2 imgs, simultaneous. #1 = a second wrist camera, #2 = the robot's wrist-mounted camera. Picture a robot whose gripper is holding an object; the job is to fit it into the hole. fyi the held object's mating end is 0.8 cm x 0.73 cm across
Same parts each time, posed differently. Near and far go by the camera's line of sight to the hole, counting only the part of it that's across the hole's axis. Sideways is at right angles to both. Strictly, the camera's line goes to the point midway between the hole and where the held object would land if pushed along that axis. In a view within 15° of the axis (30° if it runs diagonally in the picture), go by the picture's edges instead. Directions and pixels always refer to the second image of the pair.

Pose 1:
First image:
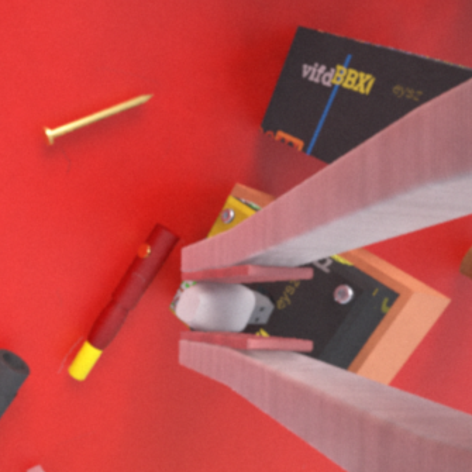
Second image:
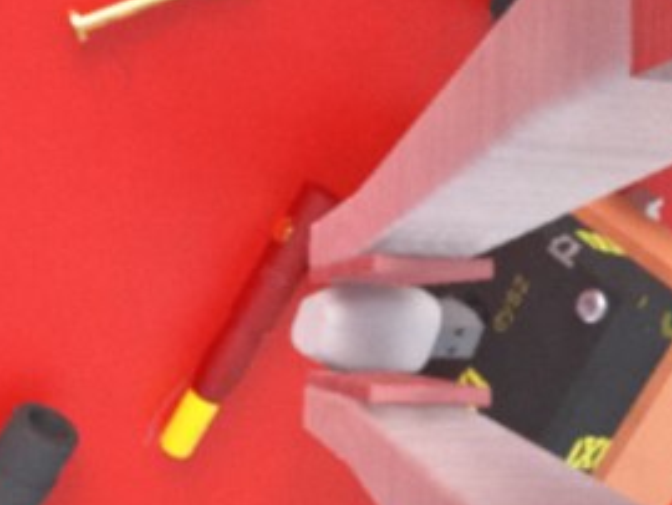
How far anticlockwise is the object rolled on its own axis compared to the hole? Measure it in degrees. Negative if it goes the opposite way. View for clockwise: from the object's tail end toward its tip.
6

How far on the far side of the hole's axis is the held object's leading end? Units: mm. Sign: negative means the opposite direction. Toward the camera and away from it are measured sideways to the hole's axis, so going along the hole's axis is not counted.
-3.3

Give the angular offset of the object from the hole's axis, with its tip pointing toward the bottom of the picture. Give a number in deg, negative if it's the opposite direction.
-3

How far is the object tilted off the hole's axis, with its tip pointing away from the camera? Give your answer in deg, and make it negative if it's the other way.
5
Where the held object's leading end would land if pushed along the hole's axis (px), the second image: (482, 334)
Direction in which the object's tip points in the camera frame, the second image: [0.76, 0.07, 0.64]
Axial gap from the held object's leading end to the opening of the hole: 4.6 mm

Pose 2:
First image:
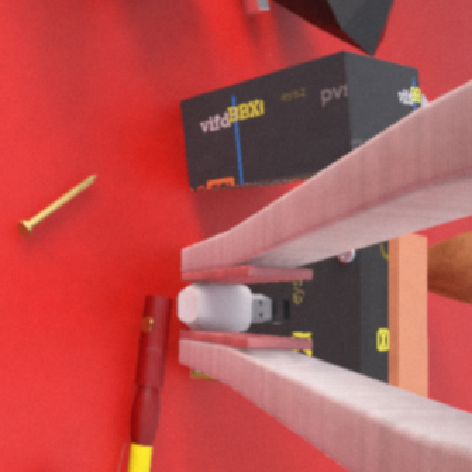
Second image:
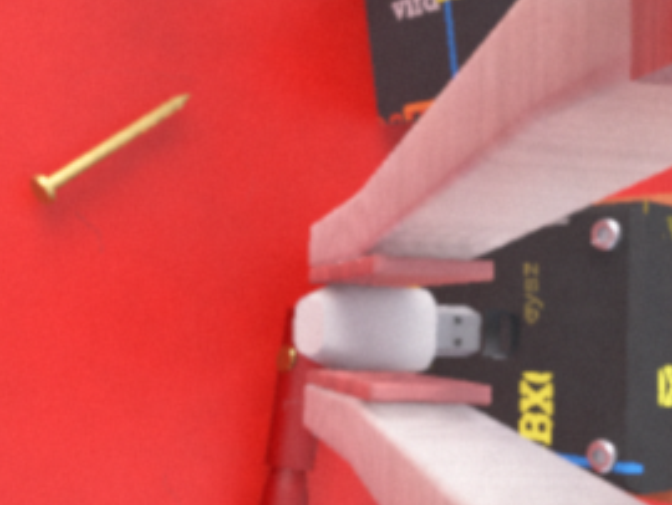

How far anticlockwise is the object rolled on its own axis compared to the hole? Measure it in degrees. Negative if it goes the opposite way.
0

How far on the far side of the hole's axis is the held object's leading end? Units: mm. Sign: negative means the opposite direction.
0.0

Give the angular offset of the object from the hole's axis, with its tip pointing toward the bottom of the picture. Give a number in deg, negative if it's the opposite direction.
0

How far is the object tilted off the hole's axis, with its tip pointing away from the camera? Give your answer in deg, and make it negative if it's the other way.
0
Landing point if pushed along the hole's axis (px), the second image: (502, 333)
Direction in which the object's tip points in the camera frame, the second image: [0.76, 0.07, 0.64]
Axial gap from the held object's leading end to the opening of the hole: 10.3 mm

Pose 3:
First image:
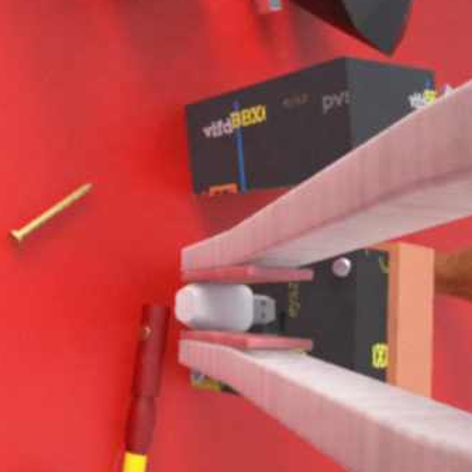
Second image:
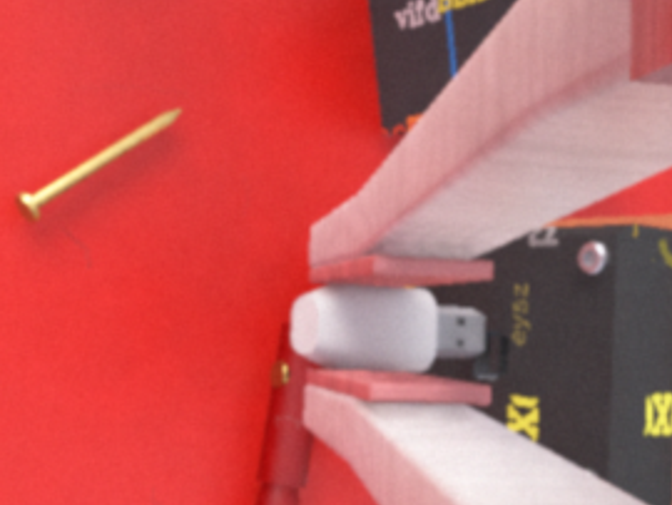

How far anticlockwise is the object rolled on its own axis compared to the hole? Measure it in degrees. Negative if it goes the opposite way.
1

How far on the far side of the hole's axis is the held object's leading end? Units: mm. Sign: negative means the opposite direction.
-0.9

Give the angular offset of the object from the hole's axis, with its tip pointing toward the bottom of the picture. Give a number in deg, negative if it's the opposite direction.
0

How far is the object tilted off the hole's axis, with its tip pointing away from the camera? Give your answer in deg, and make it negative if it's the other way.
0
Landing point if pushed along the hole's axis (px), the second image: (495, 333)
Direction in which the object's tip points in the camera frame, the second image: [0.80, 0.08, 0.59]
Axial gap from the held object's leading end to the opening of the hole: 6.5 mm

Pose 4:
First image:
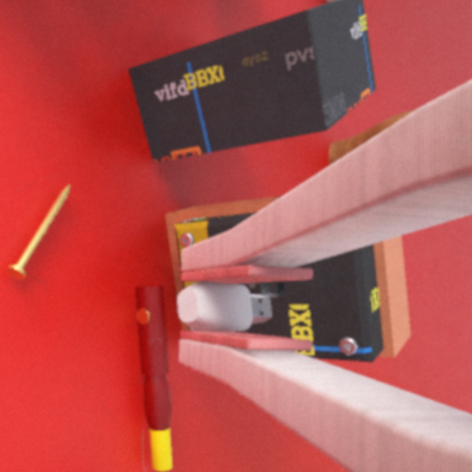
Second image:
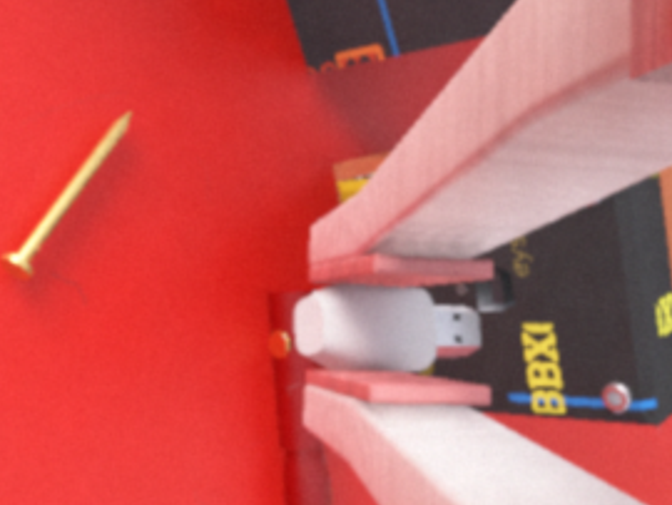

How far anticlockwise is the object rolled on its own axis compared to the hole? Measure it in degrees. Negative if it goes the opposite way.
8

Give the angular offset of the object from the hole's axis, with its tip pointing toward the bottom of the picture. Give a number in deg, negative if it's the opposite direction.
18

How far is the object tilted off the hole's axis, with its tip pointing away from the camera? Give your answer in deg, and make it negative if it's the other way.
-1
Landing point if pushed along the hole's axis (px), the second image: (503, 311)
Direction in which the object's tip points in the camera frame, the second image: [0.76, 0.07, 0.64]
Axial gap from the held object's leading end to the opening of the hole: 13.2 mm

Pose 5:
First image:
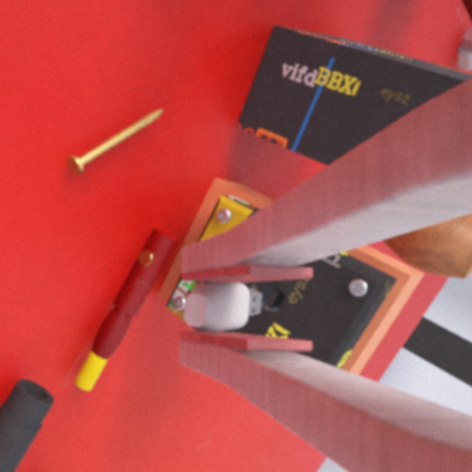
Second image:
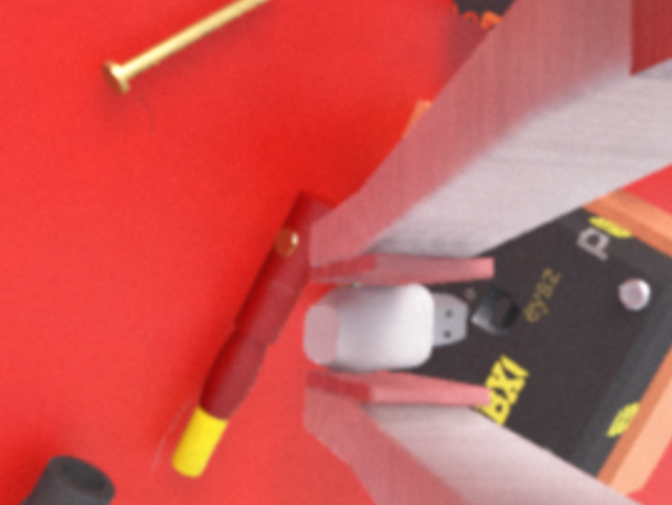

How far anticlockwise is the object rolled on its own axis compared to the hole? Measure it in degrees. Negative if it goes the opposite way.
24

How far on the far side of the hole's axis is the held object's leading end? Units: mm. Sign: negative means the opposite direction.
-0.1

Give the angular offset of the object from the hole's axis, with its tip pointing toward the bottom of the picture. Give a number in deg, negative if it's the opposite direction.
0

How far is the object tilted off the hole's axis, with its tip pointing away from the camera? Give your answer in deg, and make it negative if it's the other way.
0
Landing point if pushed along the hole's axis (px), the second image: (498, 312)
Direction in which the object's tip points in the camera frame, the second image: [0.65, -0.02, 0.76]
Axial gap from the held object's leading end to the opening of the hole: 17.2 mm
